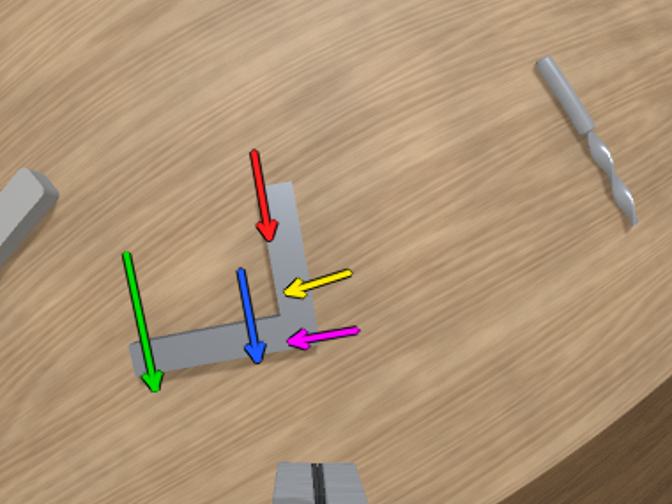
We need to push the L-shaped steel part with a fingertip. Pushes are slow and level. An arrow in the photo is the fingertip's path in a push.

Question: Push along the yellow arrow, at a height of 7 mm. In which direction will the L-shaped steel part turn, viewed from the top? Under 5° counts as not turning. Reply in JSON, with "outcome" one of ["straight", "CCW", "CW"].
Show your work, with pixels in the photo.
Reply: The push goes from [348, 272] to [287, 292].
In the photo, it goes mostly left.
The center of mass is at [247, 305].
The push's line passes through the center of mass.
Pushing left, through the center of mass, slides it with almost no turn.
Answer: {"outcome": "straight"}
